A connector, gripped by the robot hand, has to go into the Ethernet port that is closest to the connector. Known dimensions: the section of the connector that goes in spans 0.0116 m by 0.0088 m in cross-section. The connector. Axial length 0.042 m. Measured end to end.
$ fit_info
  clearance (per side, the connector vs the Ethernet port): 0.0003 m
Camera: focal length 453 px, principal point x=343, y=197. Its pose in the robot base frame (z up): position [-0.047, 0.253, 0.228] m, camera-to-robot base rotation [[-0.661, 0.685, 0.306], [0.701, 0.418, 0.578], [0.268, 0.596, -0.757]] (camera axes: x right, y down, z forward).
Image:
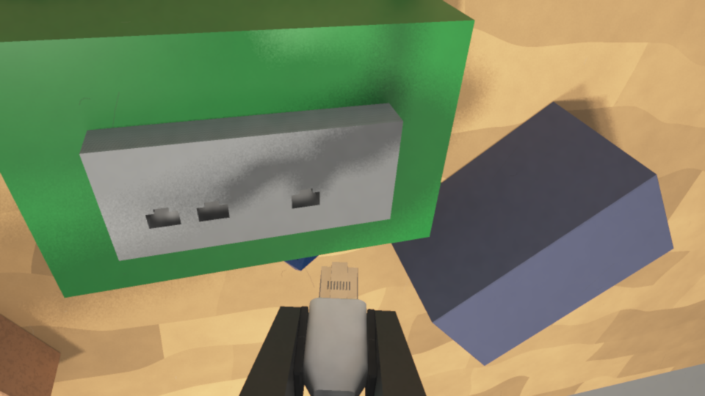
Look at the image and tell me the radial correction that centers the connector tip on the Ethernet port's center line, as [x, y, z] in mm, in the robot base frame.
[7.8, 6.7, 0.0]
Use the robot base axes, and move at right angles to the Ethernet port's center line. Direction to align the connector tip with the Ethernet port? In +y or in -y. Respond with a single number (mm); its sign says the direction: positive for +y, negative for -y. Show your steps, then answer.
Move right ≈ -2.7 mm, along [-0.83, 0.56, 0.00]
Move away from the camera ≈ 9.9 mm, along [0.56, 0.83, 0.00]
y: -2.7 × 0.56 + 9.9 × 0.83 = 6.7 mm
Final answer: 6.7
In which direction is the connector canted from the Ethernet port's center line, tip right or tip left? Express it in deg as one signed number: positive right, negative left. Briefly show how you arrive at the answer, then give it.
Tip at x=339, y=273
30 mm back along its center line: x=335, y=355
If it were straight, that would be at x=368, y=352
The difference has a component of 31.4 px left
At about 3.69 px/mm, that's 31.4 / 3.69 = 8.5 mm
Its tail end leans asin(8.5 / 30) = 16° that way, so its tip points right
Final answer: 16
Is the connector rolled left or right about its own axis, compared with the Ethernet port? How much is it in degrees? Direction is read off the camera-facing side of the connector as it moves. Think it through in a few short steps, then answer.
Across its tip, its midline runs from x=321, y=272 to x=357, y=274
Matched to the Ethernet port, that would run from x=321, y=272 to x=357, y=274
So it's rolled about 0°
Final answer: 0°
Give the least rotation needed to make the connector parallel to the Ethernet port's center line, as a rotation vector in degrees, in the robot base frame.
[-13, -11, 0]
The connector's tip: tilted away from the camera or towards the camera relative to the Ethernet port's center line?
away
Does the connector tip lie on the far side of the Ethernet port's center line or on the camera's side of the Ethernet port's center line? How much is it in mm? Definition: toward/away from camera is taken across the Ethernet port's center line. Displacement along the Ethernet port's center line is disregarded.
9.9 mm to the camera's side
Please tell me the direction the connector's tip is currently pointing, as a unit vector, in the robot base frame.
[-0.20, 0.22, -0.96]
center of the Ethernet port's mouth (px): x=305, y=200
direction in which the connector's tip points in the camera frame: [0.02, -0.61, 0.79]
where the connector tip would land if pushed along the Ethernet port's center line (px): x=305, y=180
